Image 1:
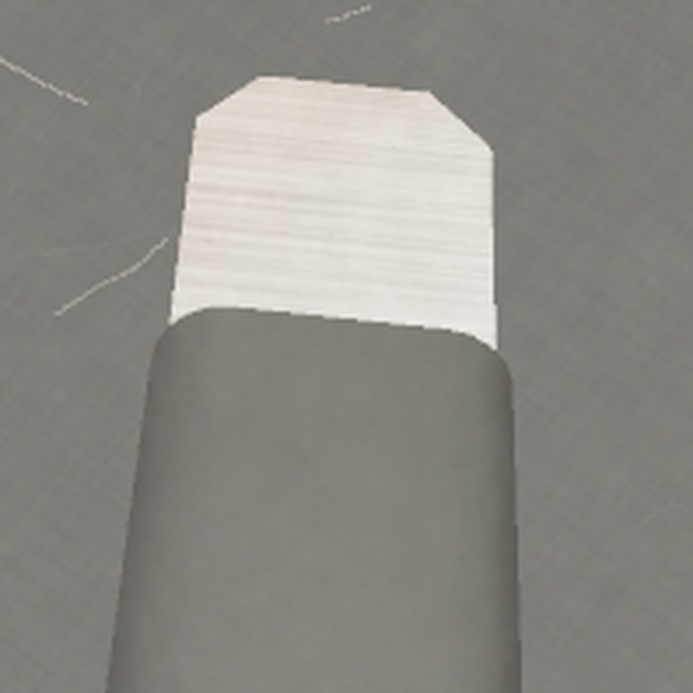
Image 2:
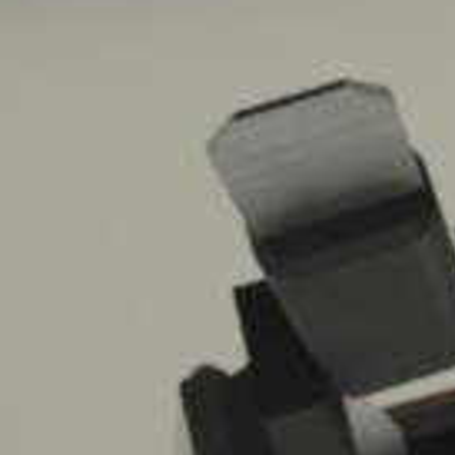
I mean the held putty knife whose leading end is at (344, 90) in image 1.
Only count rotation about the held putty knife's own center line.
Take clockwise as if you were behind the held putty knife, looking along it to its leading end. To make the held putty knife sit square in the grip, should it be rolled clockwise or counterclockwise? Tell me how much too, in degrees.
2° counterclockwise
